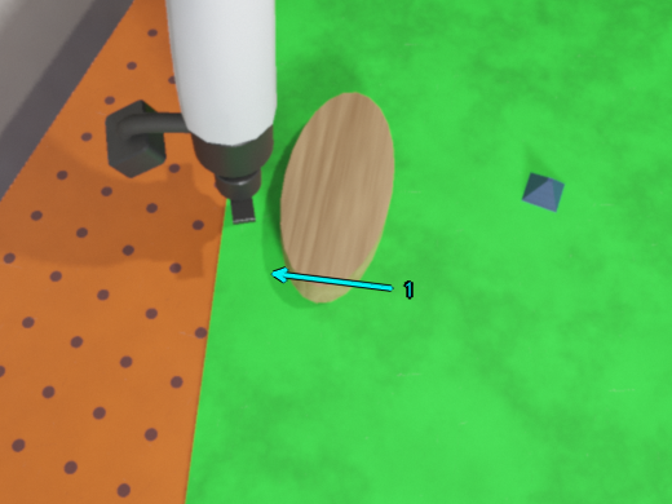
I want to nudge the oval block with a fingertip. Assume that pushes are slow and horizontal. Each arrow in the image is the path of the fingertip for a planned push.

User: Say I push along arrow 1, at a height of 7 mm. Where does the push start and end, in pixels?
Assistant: From (390, 288) to (274, 273)

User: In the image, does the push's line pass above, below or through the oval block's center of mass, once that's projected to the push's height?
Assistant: Below it

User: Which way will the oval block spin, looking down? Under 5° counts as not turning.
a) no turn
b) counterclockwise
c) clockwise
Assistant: c
